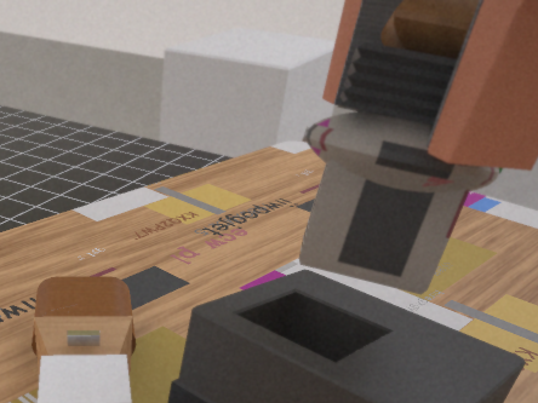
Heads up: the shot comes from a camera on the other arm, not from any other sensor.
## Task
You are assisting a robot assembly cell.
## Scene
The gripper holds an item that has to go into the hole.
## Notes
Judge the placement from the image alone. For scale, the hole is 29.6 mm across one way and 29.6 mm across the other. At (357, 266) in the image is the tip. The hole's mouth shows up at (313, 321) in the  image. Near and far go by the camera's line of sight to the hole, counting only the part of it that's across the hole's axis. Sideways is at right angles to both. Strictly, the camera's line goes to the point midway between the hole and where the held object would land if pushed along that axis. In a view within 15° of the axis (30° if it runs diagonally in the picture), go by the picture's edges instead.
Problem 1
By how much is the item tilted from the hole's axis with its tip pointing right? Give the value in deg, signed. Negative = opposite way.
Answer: -1

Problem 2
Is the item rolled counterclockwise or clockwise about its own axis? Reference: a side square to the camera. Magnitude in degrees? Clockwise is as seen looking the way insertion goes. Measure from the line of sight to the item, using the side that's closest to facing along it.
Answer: Counterclockwise, 6 deg

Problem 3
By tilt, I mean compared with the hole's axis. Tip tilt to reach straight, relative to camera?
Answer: 7° away from the camera.

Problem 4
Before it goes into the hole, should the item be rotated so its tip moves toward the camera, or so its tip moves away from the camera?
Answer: It should be rotated so its tip moves away from the camera.

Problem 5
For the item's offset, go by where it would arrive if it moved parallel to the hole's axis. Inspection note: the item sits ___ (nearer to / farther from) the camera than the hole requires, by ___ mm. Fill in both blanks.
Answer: Nearer to, 1.8 mm

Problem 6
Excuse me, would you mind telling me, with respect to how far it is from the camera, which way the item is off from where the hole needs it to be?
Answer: Too near the camera

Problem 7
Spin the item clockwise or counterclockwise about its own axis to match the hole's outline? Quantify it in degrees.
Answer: Clockwise, 28 deg

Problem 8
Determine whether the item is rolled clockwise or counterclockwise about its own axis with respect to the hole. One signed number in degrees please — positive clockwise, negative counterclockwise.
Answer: -28

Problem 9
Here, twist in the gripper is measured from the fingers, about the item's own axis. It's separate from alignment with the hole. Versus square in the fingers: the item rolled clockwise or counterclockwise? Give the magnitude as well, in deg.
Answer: Clockwise, 25 deg

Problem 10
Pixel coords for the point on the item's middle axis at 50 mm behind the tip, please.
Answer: (445, 23)

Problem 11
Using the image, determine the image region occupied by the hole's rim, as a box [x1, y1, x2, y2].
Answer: [235, 289, 390, 360]

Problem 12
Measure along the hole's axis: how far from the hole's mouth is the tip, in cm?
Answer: 1.70 cm

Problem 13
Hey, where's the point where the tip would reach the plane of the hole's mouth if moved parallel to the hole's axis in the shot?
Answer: (335, 330)
